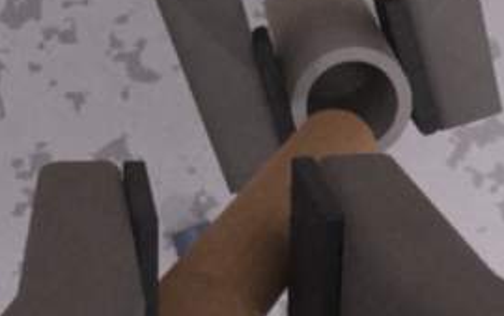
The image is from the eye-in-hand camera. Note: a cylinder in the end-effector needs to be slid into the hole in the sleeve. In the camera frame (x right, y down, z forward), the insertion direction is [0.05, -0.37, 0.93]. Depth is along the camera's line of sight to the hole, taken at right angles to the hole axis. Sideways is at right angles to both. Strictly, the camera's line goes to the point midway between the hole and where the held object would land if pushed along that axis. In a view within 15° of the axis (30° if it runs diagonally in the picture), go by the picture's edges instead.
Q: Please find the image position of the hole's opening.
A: x=351, y=105
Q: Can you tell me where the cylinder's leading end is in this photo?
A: x=335, y=149
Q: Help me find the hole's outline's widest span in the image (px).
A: 94 px
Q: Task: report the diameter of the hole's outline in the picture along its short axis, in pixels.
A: 87 px
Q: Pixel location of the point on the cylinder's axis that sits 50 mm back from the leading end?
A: x=212, y=300
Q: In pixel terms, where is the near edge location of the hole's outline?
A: x=336, y=63
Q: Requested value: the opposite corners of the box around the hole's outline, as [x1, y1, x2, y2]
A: [306, 60, 397, 149]
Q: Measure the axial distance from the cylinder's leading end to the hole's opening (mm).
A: 9 mm
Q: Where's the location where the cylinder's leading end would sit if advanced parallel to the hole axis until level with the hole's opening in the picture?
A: x=328, y=127
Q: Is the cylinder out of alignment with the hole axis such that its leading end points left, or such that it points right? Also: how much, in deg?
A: Right, 16.6 degrees
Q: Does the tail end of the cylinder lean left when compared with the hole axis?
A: Yes
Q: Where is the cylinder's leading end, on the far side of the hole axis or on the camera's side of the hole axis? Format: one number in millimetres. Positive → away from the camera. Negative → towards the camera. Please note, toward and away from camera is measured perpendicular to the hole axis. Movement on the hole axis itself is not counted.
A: 2
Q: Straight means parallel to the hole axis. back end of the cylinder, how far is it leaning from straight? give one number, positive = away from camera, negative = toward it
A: -7.2°
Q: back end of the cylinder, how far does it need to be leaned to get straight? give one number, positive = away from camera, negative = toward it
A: +7.2°
